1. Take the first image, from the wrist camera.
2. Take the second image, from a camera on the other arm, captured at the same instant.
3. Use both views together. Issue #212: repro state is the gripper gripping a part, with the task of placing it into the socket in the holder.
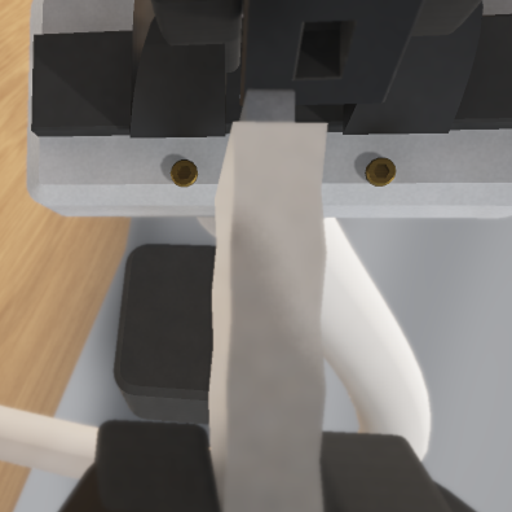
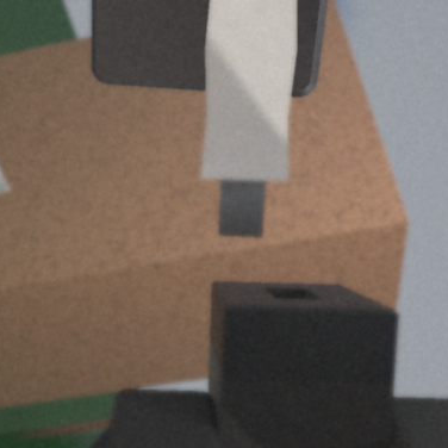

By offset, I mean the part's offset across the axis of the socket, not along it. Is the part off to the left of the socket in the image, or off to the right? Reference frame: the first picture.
It's off to the left.
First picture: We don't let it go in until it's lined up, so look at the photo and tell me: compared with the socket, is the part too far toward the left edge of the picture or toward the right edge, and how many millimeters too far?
Toward the left edge, 5.5 mm
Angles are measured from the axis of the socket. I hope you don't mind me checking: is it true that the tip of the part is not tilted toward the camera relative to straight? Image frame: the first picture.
No
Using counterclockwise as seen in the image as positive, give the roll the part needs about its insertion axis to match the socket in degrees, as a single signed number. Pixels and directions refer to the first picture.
5
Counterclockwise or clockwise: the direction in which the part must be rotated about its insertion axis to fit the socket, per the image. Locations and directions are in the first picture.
counterclockwise
